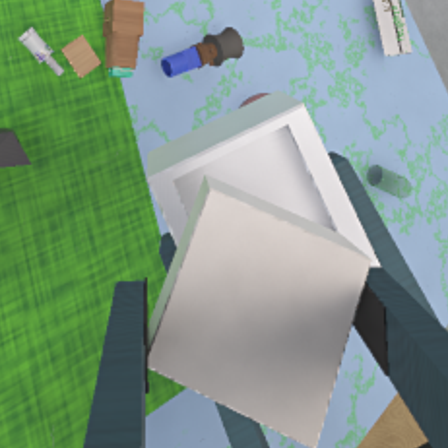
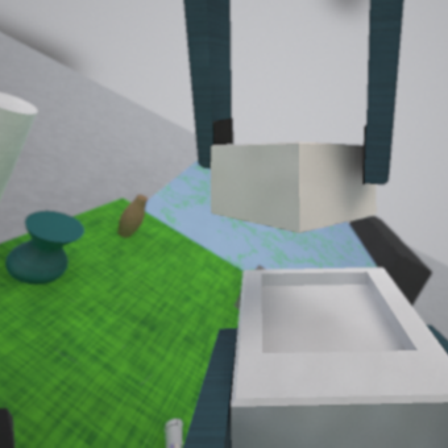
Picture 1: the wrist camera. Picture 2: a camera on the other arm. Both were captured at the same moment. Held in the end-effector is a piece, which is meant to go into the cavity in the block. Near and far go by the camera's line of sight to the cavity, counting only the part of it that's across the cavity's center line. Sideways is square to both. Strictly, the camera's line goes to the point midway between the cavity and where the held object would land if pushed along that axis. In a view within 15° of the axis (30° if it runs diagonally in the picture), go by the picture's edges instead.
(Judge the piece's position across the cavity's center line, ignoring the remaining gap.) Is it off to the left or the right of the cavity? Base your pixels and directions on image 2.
left
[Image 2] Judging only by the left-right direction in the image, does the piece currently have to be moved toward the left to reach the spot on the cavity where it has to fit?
No
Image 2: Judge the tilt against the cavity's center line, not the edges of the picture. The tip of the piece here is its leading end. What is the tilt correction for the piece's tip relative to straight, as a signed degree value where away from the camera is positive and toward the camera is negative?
+9.1°
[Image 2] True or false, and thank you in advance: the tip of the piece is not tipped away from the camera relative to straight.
True
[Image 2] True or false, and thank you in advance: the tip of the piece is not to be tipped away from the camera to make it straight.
False
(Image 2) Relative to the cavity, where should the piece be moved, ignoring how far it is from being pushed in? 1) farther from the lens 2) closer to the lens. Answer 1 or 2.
1
